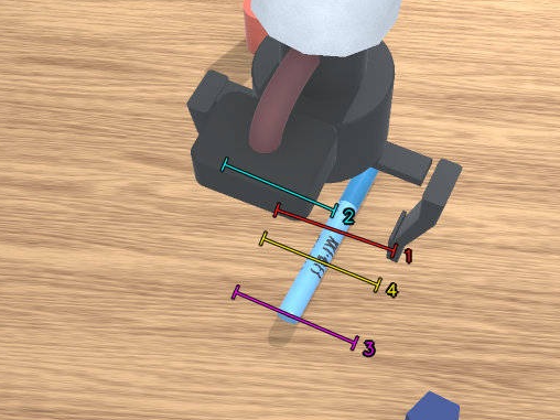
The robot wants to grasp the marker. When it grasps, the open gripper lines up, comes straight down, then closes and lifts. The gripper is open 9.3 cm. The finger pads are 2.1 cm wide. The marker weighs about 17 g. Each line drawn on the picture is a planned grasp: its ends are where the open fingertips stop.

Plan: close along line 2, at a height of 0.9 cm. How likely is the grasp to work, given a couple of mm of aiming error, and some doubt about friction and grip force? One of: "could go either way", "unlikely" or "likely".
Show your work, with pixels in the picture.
Open fingertips: (224, 164) and (334, 210)
Way in: a finger hits the marker at (347, 202).
Answer: unlikely
